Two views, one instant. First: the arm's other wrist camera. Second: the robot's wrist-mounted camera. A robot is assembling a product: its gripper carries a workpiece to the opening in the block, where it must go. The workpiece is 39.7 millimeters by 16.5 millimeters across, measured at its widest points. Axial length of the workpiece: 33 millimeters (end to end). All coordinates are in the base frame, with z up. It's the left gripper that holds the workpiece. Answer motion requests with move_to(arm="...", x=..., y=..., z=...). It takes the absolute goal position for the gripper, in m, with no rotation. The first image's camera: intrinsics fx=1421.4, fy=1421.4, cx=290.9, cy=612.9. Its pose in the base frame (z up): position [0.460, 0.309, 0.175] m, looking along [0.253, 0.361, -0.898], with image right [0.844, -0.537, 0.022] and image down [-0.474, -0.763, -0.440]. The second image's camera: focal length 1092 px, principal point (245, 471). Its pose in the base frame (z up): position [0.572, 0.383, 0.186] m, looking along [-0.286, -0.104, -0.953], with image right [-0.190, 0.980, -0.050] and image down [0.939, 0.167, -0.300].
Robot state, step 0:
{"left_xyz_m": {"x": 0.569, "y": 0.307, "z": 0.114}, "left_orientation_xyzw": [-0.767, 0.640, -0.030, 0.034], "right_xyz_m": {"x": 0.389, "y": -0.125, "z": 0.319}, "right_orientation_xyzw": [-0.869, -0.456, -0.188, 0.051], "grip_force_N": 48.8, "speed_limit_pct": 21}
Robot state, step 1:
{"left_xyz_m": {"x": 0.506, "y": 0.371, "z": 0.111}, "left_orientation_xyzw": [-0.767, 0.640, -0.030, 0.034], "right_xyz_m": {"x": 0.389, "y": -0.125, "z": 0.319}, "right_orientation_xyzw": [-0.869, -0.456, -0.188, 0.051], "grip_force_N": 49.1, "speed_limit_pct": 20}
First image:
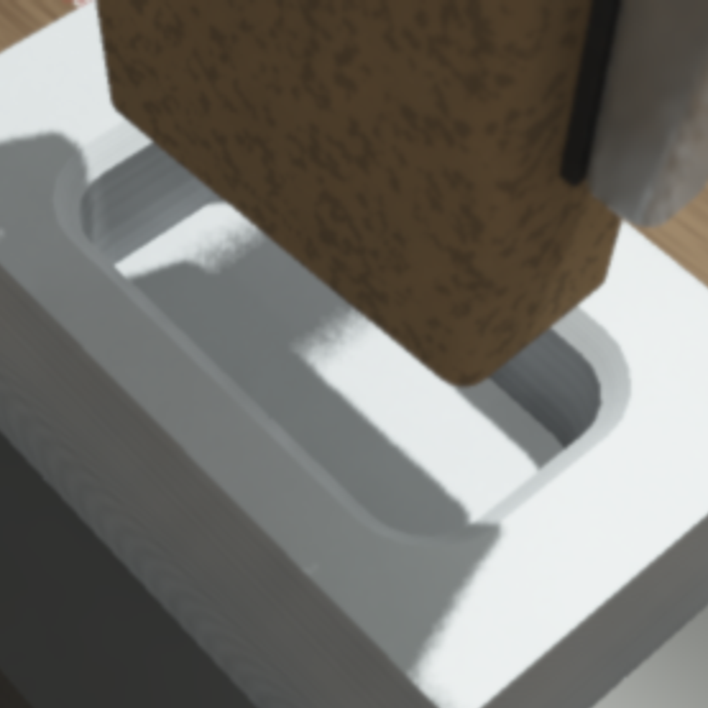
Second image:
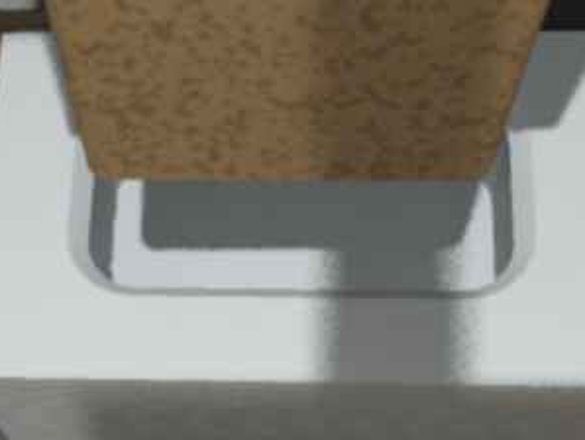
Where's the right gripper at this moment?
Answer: {"x": 0.389, "y": -0.125, "z": 0.319}
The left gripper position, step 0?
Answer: {"x": 0.569, "y": 0.307, "z": 0.114}
